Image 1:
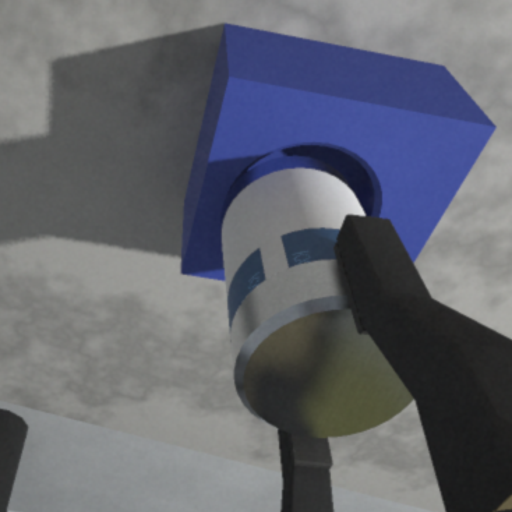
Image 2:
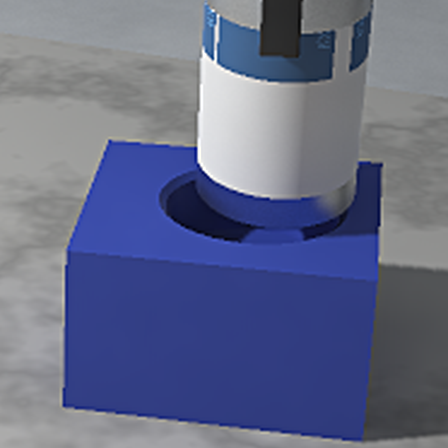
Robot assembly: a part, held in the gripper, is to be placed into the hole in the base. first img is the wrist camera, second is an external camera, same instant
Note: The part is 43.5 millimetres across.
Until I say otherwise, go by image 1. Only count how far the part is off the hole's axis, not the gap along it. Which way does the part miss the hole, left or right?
left

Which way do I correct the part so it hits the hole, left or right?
right

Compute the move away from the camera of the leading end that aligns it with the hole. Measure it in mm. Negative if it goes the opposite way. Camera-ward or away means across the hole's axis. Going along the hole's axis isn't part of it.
3.1

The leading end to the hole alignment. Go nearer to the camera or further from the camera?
further

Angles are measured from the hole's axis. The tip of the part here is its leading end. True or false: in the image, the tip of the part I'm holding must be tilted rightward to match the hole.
True

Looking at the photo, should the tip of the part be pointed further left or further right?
It should be pointed further right.

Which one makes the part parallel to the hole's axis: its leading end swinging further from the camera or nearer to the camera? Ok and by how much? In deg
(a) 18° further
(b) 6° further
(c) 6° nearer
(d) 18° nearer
c

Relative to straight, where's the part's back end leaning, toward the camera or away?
It's leaning toward the camera.

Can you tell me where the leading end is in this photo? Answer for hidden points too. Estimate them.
(286, 215)

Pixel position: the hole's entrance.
(301, 212)

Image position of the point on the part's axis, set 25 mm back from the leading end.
(298, 256)

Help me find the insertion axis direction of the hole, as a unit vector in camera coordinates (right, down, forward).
[0.05, -0.66, 0.75]

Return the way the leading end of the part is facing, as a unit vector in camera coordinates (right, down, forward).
[0.04, -0.57, 0.82]

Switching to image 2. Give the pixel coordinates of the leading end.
(274, 192)

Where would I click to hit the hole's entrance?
(252, 202)

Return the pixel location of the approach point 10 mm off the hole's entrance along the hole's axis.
(254, 170)

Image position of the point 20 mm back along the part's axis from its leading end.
(278, 129)

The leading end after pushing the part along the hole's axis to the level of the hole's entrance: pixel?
(273, 205)

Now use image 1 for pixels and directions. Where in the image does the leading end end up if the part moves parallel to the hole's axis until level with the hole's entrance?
(284, 208)

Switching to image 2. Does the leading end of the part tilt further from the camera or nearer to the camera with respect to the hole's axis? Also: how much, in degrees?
6° further

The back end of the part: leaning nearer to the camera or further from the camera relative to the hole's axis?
nearer
